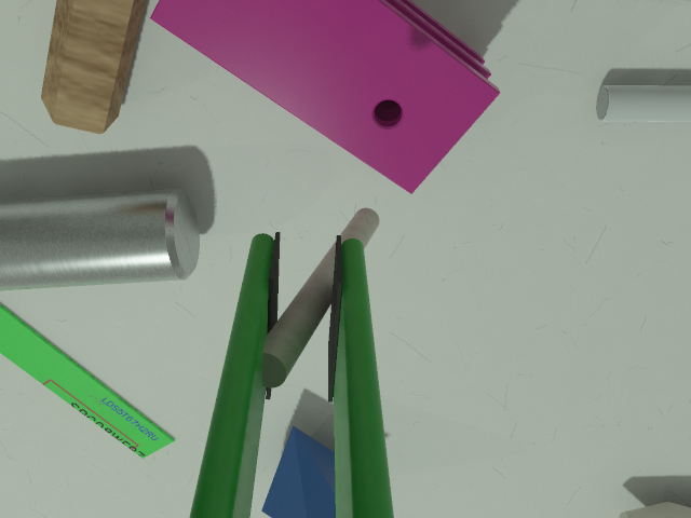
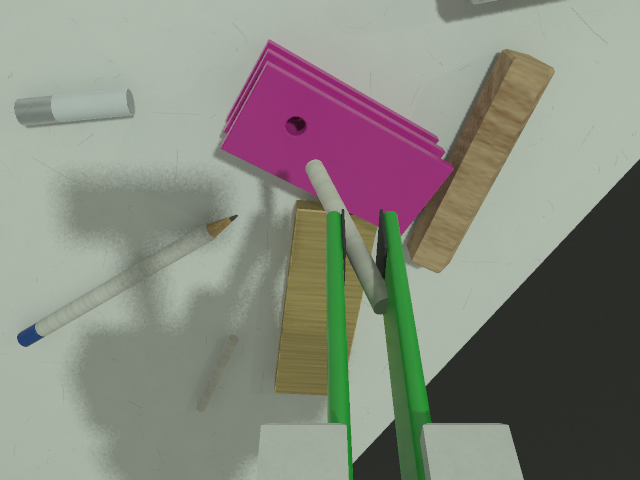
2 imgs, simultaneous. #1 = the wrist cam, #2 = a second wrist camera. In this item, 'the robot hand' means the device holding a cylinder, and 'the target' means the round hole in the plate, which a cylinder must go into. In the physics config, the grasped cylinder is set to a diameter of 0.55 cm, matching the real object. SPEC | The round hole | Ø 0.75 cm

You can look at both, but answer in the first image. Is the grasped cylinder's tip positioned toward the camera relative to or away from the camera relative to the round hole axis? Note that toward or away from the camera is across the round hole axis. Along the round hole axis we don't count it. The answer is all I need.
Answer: Away
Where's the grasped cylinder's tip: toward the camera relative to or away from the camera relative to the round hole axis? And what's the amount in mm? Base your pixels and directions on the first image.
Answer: 6 mm away
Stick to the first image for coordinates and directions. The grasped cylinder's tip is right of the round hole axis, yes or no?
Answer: No
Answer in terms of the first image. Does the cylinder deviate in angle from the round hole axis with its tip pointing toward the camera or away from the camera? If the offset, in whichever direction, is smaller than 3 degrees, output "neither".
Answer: Away
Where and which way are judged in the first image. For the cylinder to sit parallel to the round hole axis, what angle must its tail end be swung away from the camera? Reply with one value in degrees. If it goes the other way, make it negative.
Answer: 10
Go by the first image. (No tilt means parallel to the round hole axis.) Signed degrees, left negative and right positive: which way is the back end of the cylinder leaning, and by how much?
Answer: -13°
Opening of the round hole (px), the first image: [388, 114]
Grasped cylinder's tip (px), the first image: [366, 220]
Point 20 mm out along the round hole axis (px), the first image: [389, 145]
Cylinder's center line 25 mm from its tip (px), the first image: [334, 269]
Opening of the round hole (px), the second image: [295, 126]
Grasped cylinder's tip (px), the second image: [314, 167]
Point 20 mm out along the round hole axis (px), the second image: [296, 150]
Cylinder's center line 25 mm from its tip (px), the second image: [340, 219]
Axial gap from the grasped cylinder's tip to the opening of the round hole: 45 mm
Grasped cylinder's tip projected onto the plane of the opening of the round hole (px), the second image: [308, 110]
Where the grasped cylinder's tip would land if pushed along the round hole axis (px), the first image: [367, 135]
